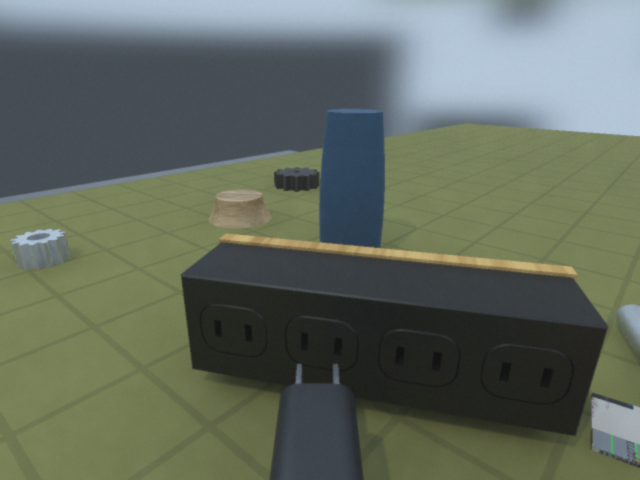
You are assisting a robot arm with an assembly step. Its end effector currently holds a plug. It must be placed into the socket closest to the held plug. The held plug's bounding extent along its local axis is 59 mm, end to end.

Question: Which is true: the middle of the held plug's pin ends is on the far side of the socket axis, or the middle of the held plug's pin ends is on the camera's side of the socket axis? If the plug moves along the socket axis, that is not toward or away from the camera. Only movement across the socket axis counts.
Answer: far side

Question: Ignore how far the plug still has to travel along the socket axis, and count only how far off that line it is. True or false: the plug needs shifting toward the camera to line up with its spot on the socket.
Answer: True

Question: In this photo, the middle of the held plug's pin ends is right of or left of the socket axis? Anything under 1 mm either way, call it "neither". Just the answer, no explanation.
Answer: right

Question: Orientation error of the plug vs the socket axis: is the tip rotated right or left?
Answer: left

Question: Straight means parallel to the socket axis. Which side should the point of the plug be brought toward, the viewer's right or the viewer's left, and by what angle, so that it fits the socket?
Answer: The viewer's right, 13°

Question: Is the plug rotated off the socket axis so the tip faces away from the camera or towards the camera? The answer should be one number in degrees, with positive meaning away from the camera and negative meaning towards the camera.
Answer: 5

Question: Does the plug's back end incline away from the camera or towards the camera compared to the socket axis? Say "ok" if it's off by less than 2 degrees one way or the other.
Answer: towards
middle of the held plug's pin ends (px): [317, 370]
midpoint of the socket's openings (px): [321, 344]
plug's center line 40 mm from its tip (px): [316, 468]
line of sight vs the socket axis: 37 degrees
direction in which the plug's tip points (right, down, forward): [0.00, -0.34, 0.94]

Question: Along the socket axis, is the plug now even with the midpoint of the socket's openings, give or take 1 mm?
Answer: no
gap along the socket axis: 10 mm
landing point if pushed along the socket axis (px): [323, 354]
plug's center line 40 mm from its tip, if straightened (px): [281, 466]
